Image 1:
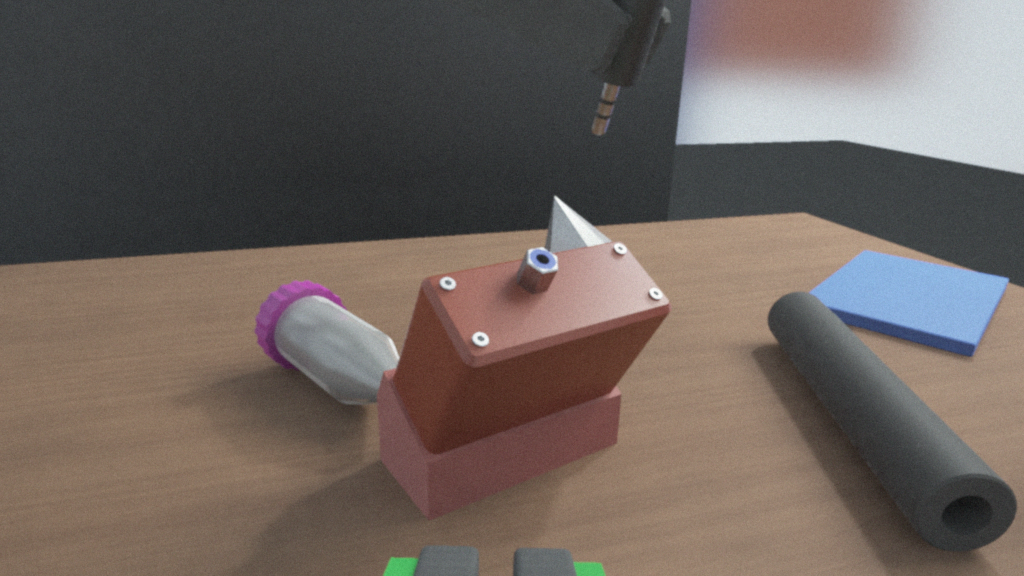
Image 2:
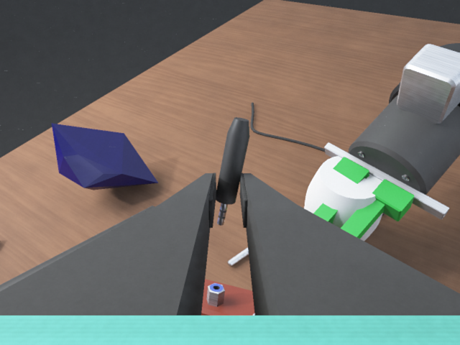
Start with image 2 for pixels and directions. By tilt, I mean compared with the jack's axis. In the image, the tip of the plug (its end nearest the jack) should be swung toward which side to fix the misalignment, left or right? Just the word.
right
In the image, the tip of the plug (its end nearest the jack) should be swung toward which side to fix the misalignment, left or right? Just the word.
right
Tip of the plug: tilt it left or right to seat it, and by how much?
Right by 5°
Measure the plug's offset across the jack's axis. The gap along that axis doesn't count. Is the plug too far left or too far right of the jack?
left
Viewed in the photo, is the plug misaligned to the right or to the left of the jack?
Left
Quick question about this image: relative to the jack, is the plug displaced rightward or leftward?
It's displaced leftward.
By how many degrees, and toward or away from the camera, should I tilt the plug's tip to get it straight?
5 degrees, toward the camera.
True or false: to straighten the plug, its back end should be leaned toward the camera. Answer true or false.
false
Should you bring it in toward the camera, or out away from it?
Out away from it
